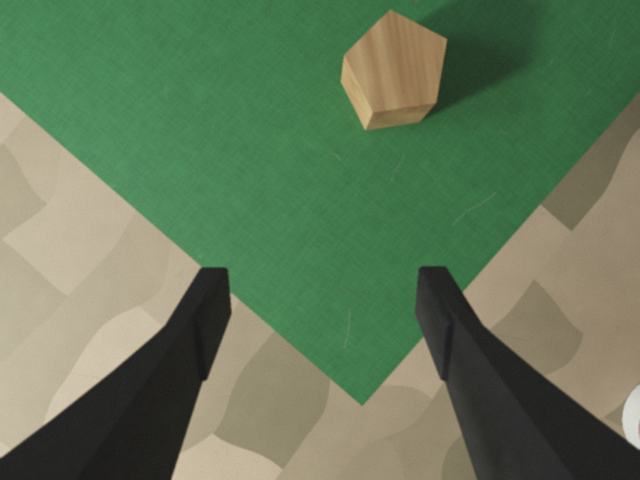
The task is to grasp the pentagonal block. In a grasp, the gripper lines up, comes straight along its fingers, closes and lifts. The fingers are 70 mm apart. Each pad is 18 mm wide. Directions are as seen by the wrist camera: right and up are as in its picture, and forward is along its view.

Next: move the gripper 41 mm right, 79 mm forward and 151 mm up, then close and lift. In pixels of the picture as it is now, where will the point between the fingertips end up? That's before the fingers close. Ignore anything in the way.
[396, 3]

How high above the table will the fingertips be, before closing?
47 mm

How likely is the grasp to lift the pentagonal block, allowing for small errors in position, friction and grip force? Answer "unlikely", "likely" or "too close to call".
unlikely
